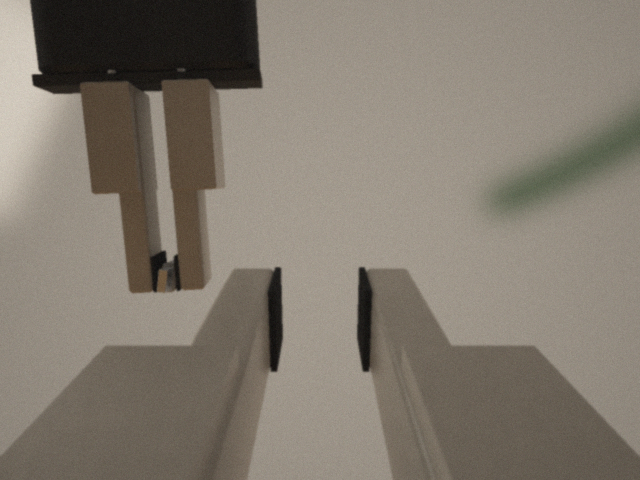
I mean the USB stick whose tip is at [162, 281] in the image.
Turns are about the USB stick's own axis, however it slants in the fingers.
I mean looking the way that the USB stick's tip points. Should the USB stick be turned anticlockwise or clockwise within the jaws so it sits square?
Clockwise
